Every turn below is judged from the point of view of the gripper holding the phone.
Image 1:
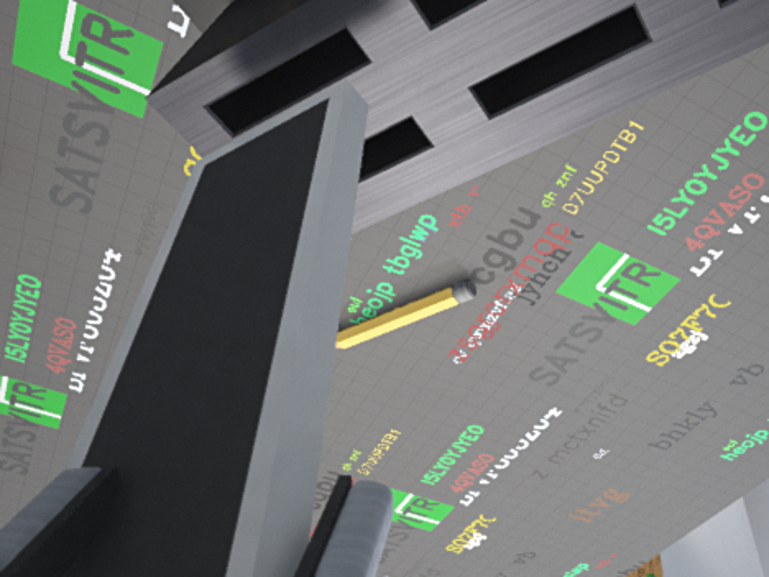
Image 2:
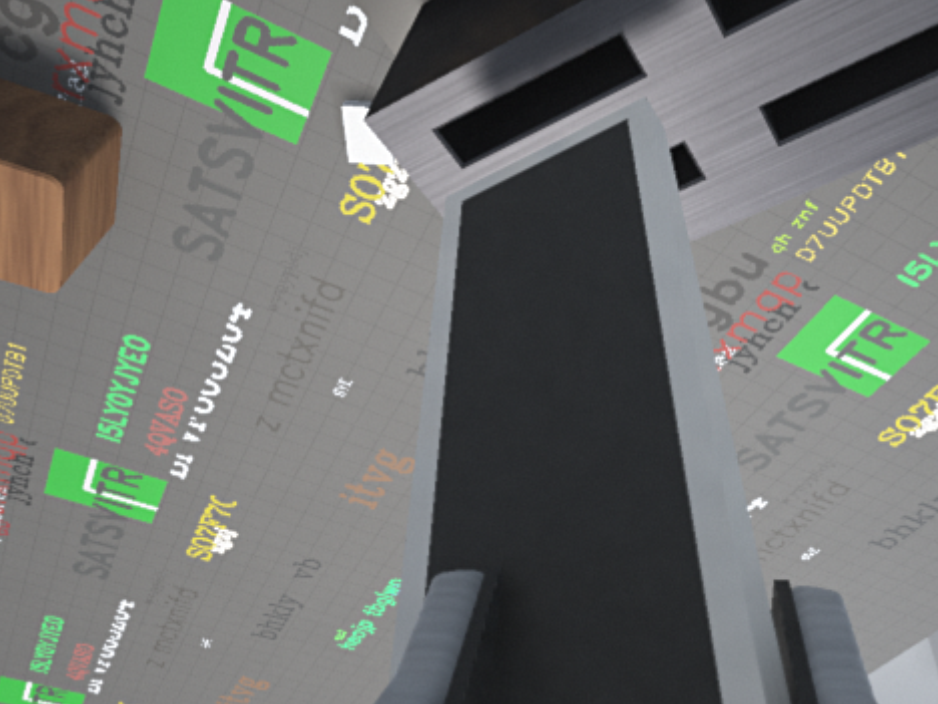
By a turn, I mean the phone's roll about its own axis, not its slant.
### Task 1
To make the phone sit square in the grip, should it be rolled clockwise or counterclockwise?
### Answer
Clockwise

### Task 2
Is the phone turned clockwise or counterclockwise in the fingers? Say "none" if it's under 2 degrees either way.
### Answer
Counterclockwise
